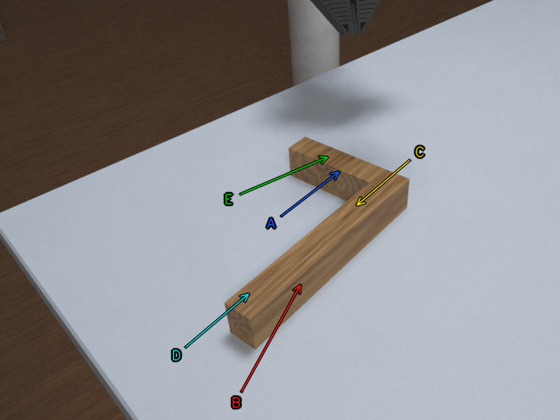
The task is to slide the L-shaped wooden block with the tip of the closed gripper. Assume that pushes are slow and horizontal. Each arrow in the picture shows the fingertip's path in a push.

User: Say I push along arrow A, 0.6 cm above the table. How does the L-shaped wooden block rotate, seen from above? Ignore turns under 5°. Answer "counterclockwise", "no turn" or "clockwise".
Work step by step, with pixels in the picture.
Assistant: The push goes from (281, 216) to (338, 172).
In the picture, it goes mostly right.
The center of mass is at (330, 221). Projected to the push's height, it's at (331, 229).
The push's line passes above the center of mass.
Pushing right, above the center of mass, turns it clockwise.
Answer: clockwise
